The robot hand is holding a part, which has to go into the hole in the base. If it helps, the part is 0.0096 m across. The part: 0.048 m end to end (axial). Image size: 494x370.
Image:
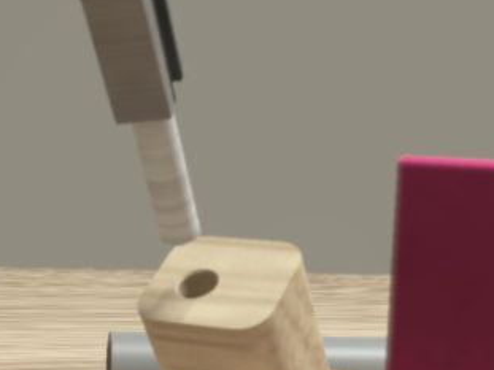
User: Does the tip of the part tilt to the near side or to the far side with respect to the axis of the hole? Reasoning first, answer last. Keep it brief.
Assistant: Tip at (180, 236)
20 mm back along its center line: (163, 163)
If it were straight, that would be at (158, 166)
The difference has a component of 2.3 px to the far side
At about 2.28 px/mm, that's 2.3 / 2.28 = 1.0 mm
Its tail end leans asin(1.0 / 20) = 3° that way, so its tip points to the near side
Final answer: Near side
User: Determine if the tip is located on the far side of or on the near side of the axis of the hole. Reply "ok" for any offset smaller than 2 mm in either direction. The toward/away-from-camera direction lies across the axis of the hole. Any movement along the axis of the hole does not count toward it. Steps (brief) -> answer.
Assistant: Tip at (180, 236), hole at (196, 283)
Gap along the axis ≈ 12.4 mm
Pushed straight in, it lands at (194, 275)
Its miss has a component of 8.1 px to the far side
Scale that way ≈ 2.46 px/mm
Offset = 8.1 / 2.46 = 3.3 mm
Final answer: Far side
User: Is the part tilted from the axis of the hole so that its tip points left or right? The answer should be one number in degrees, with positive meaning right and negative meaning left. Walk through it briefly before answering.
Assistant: Tip at (180, 236)
20 mm back along its center line: (163, 163)
If it were straight, that would be at (158, 166)
The difference has a component of 6.3 px right
At about 4.43 px/mm, that's 6.3 / 4.43 = 1.4 mm
Its tail end leans asin(1.4 / 20) = 4° that way, so its tip points left
Final answer: -4
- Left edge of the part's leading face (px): (163, 240)
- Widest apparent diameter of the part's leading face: 35 px
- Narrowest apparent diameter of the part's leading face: 18 px
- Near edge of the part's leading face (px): (183, 245)
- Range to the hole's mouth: 27.3 cm
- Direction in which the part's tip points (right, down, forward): [0.13, 0.81, 0.58]
